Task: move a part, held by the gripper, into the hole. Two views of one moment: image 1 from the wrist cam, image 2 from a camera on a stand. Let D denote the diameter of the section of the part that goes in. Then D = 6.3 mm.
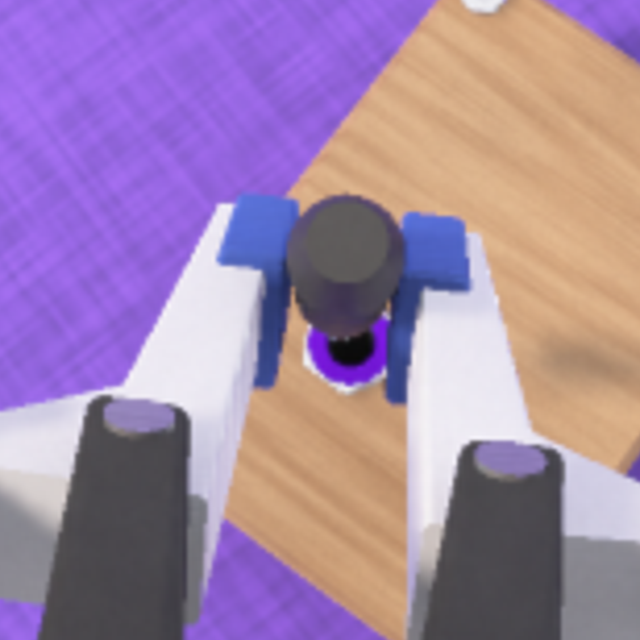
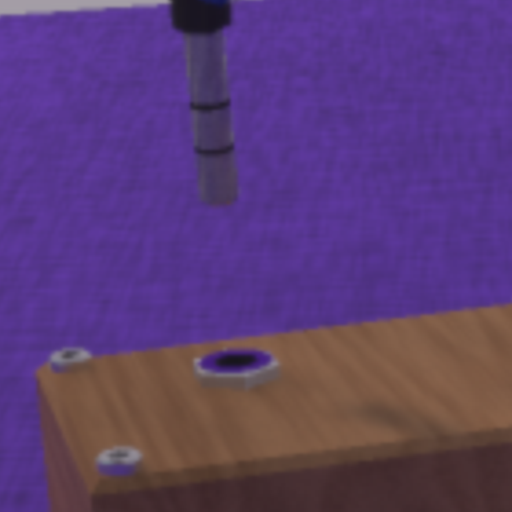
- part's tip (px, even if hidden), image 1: (339, 314)
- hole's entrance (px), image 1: (350, 342)
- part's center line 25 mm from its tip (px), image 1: (341, 295)
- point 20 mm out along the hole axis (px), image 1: (342, 321)
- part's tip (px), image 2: (219, 201)
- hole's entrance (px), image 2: (235, 361)
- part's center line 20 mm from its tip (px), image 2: (208, 83)
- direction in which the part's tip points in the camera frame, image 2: [0.12, 0.96, 0.23]
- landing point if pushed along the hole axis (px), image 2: (235, 361)
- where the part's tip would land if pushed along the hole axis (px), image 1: (351, 343)
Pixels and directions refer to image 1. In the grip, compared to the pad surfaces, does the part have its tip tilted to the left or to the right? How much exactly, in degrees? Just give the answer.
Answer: 0 degrees
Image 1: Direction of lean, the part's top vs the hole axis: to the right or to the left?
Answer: right
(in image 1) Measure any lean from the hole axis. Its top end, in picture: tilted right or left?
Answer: right
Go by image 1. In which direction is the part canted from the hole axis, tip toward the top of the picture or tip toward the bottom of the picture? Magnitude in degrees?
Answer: 4 degrees up
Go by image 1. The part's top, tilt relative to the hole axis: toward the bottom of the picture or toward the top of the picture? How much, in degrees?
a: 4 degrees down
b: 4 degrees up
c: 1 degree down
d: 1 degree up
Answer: a
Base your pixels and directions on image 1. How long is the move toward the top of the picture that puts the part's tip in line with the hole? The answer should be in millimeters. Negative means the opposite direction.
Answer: 0.1
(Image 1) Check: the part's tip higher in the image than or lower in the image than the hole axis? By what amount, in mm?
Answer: 0.1 mm lower
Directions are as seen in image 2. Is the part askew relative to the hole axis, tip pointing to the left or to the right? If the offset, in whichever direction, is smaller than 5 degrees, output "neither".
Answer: neither
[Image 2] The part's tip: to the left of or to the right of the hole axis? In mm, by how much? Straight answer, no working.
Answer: 0.0 mm
